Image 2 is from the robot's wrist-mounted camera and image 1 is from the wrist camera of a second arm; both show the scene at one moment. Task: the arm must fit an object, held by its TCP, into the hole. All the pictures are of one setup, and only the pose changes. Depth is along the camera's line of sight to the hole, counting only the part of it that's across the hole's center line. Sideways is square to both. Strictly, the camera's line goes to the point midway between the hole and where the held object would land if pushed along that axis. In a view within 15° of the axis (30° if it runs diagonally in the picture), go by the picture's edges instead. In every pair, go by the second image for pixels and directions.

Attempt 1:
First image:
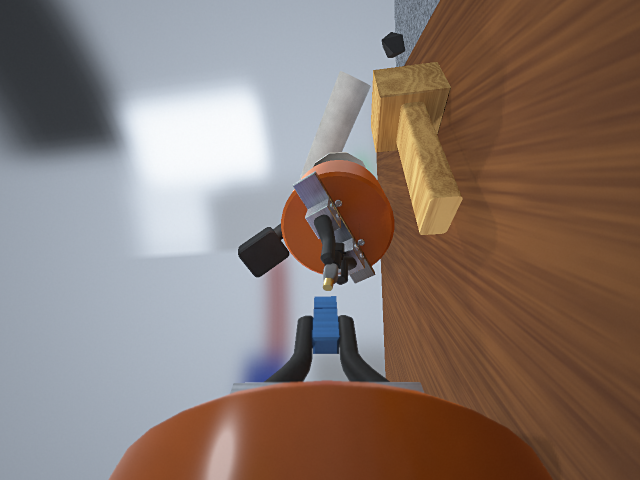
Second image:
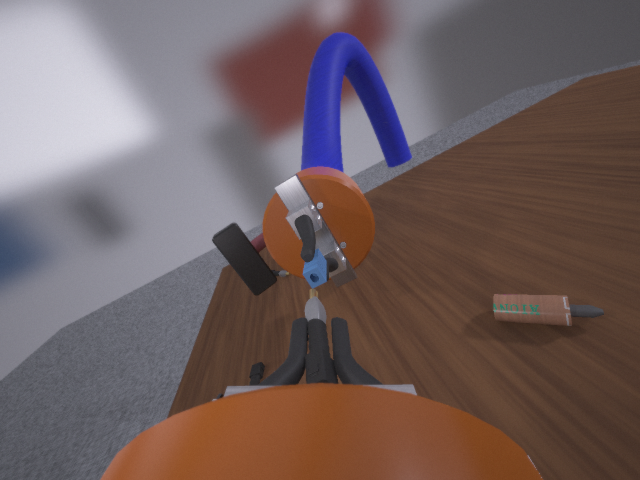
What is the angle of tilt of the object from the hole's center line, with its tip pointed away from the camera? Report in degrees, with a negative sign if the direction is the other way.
-5
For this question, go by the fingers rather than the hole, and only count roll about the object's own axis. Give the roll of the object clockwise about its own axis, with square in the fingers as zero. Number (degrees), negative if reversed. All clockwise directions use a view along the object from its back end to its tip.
-31
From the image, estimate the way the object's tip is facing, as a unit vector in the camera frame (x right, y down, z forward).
[-0.09, -0.44, 0.89]

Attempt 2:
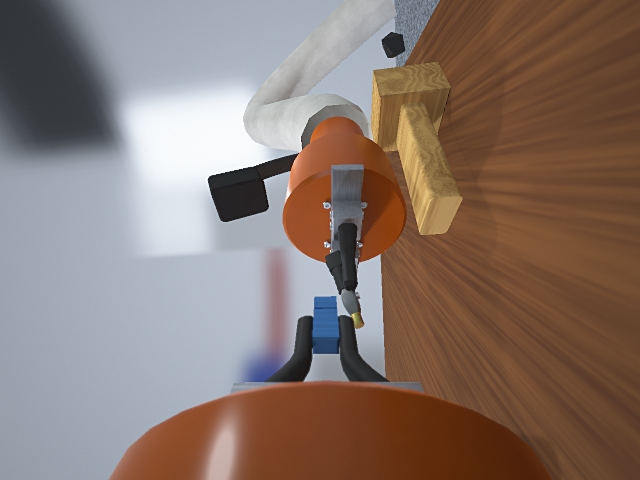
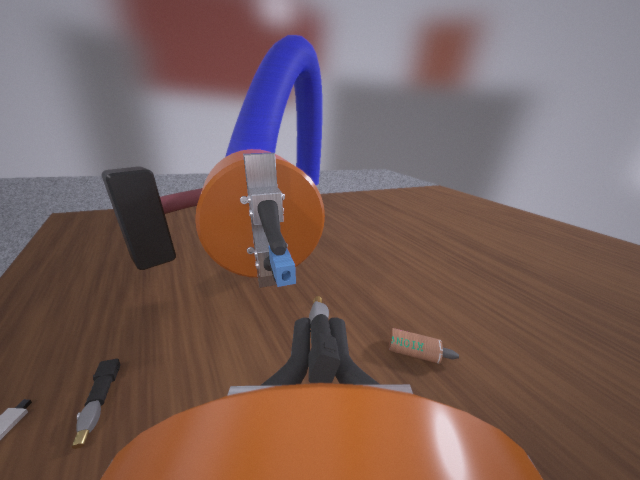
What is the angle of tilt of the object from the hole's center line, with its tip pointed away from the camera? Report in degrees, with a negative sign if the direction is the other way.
+17
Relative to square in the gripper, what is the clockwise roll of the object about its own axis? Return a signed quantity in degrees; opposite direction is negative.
+21
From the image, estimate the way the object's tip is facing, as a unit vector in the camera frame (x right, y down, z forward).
[-0.05, -0.20, 0.98]

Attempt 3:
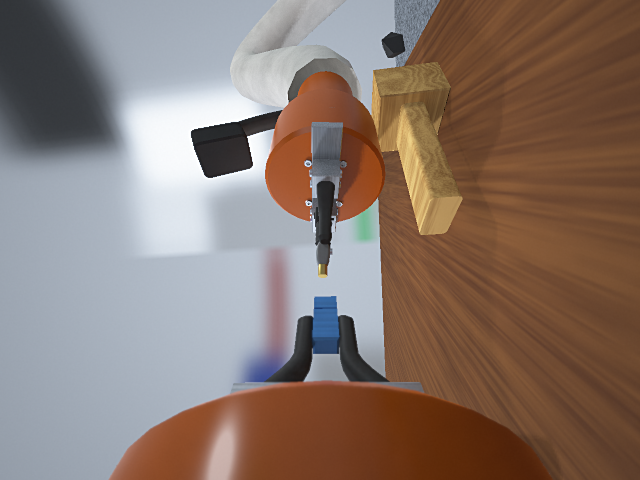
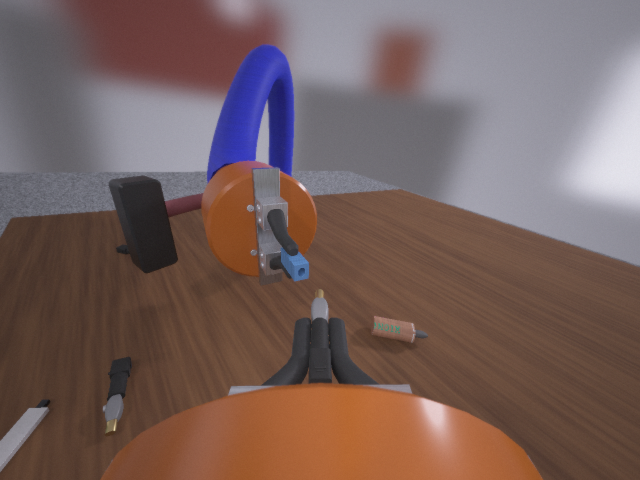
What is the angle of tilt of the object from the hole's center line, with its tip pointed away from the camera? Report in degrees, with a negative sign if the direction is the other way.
+13
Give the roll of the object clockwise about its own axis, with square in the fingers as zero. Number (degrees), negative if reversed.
0
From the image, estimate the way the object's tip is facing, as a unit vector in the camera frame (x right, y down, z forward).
[-0.01, -0.42, 0.91]
